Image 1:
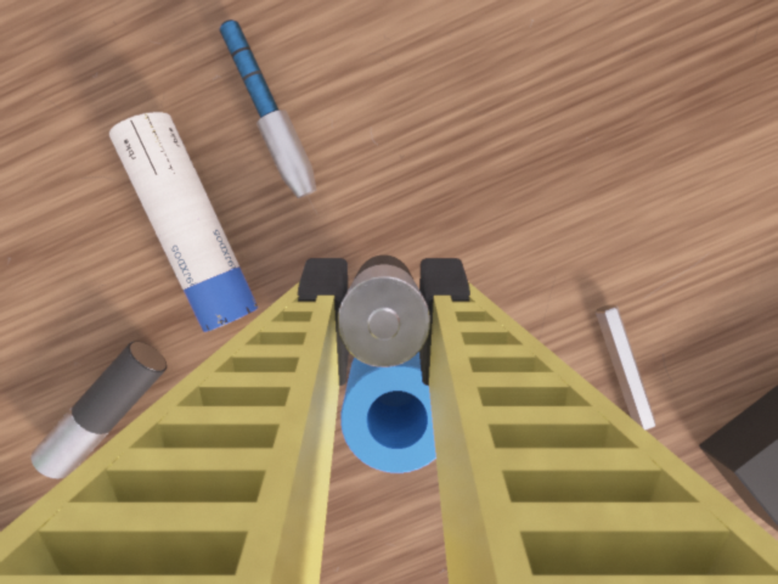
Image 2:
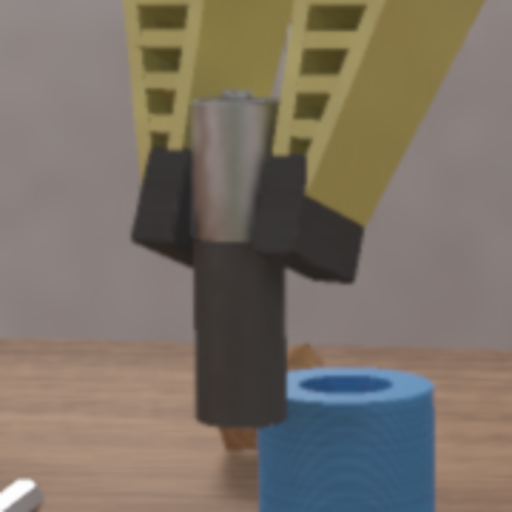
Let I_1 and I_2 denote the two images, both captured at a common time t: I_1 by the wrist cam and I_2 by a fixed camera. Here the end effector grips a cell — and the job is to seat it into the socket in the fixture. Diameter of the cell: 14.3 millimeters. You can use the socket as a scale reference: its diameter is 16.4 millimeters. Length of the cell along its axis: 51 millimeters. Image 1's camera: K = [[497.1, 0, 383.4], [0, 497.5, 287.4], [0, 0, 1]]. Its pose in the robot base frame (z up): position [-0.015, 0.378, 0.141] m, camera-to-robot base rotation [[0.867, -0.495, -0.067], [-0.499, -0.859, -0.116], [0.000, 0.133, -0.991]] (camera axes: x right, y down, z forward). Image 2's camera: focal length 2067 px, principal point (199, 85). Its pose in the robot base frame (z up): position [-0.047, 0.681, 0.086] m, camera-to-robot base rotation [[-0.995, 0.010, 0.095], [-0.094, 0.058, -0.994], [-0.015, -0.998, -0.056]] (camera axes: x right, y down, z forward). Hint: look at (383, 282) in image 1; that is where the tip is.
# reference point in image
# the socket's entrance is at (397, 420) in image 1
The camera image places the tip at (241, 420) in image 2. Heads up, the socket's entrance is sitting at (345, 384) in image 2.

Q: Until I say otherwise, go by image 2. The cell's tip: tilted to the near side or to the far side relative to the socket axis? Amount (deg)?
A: 0 deg
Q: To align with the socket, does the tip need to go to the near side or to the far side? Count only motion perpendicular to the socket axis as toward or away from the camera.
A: Far side
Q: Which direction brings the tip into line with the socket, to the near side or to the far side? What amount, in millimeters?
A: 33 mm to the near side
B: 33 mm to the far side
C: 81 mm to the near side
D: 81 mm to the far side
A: B
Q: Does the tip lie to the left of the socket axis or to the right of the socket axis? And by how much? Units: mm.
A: Left, 17 mm
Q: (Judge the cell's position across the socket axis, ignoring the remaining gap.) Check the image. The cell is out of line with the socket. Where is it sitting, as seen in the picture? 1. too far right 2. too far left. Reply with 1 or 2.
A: 2
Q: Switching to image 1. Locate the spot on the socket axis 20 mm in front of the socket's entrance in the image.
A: (399, 455)
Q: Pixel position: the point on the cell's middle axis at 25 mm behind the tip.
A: (383, 298)
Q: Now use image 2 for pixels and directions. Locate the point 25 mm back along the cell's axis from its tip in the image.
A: (239, 260)
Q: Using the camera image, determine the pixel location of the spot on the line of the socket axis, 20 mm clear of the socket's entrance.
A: (344, 268)
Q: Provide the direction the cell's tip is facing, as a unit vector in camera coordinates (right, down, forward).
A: [0.02, 1.00, 0.06]
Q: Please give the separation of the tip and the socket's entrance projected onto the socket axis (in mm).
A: 1 mm
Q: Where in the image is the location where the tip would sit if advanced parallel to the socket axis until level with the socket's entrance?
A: (241, 427)
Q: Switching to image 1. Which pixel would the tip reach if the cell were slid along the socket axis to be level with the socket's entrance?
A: (383, 282)
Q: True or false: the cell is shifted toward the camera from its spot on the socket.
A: True
